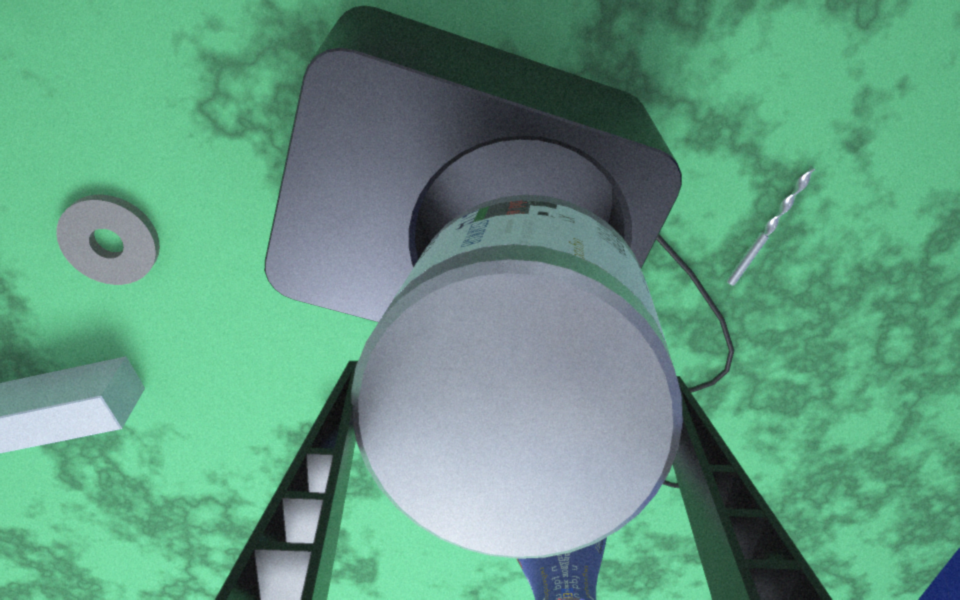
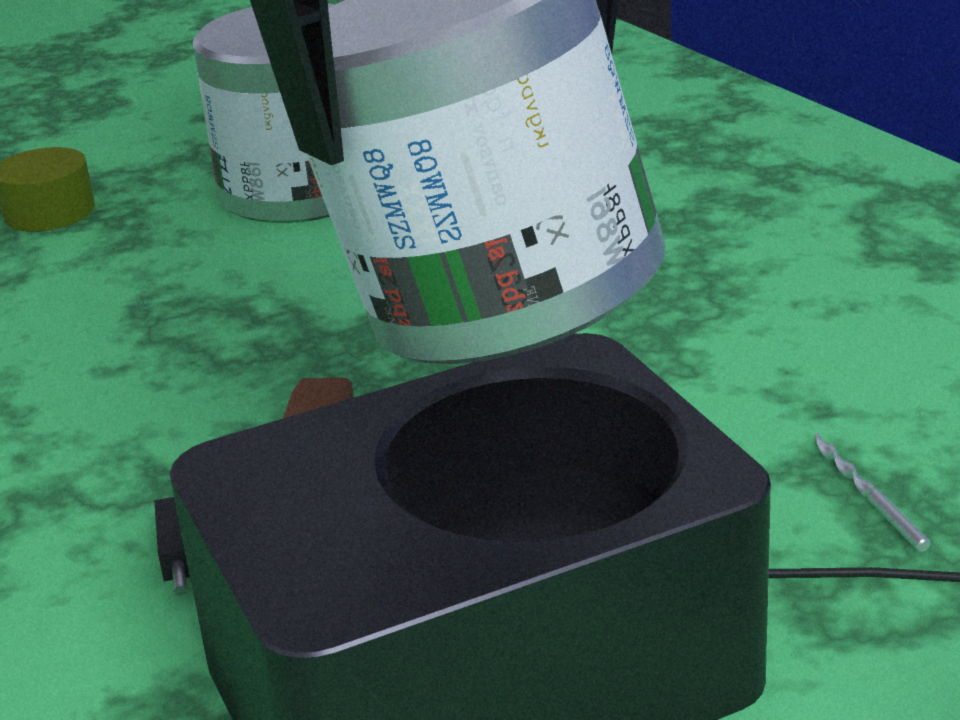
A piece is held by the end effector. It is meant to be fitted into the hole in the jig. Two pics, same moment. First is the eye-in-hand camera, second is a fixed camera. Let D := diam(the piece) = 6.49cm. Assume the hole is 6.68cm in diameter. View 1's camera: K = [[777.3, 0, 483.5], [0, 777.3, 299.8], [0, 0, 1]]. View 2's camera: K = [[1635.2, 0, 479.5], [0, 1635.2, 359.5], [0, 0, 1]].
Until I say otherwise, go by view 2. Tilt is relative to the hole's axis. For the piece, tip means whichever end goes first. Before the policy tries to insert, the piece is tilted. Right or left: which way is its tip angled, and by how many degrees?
Right, 13.5 degrees
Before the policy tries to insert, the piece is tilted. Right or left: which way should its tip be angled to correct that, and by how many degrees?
Left, 13.5 degrees
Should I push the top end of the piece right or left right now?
Right
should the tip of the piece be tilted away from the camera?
yes
